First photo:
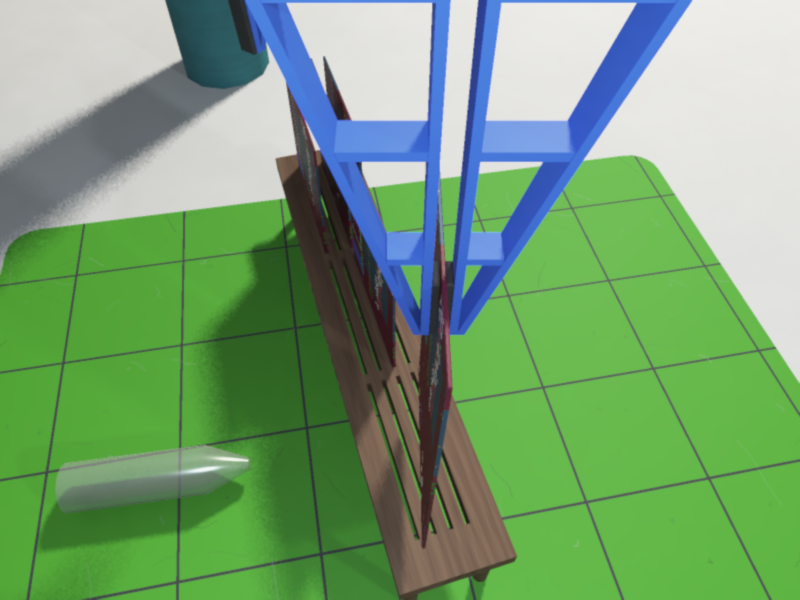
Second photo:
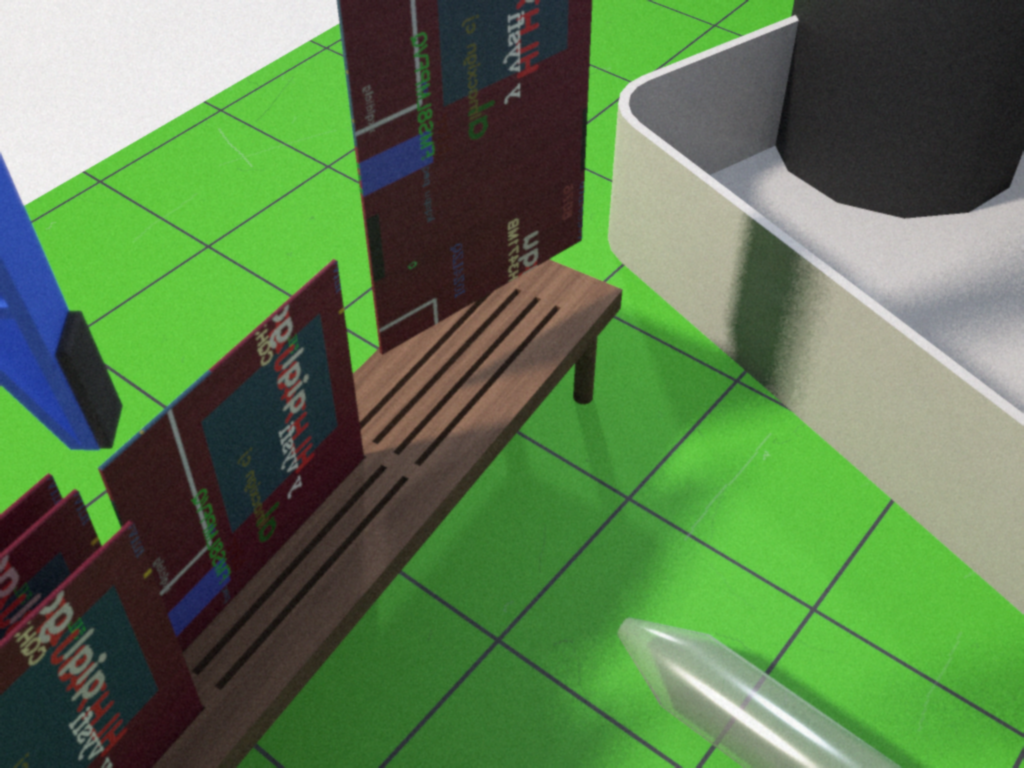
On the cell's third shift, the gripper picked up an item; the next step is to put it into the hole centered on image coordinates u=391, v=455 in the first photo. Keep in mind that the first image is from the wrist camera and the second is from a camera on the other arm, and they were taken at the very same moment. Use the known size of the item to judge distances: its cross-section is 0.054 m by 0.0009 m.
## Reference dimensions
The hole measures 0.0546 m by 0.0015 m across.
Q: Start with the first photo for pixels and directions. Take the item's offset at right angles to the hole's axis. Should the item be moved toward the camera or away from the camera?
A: away from the camera
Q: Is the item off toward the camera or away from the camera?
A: toward the camera
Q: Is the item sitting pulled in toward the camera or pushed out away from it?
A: Pulled in toward the camera, 6 mm.
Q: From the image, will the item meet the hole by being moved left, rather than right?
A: Yes
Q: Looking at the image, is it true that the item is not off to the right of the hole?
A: No
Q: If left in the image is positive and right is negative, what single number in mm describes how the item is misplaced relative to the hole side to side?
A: -9 mm
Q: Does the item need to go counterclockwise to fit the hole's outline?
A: Yes
